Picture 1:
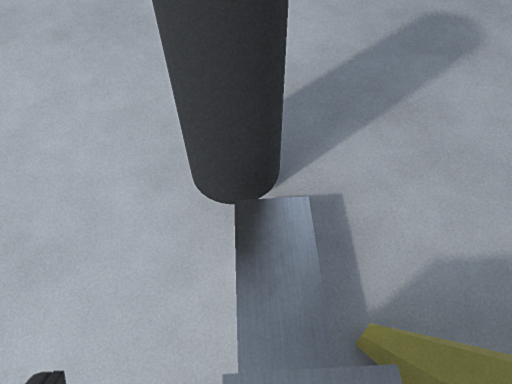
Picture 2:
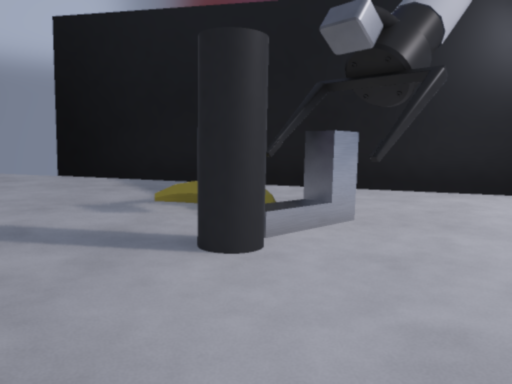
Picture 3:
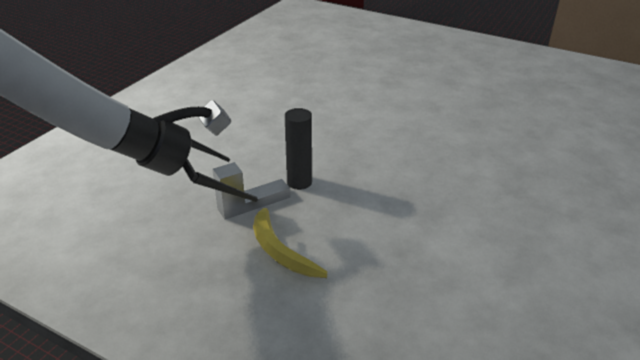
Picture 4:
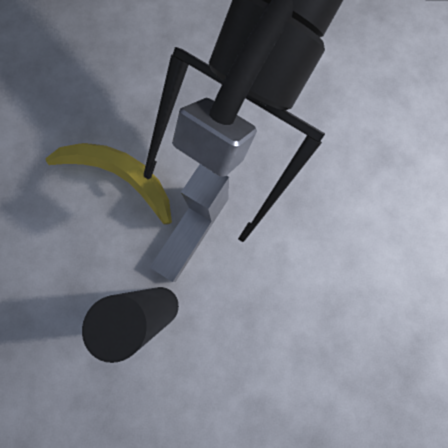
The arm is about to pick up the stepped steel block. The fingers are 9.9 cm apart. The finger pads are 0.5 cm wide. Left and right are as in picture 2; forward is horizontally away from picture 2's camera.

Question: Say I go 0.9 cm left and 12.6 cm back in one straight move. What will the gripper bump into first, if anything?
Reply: The cylinder
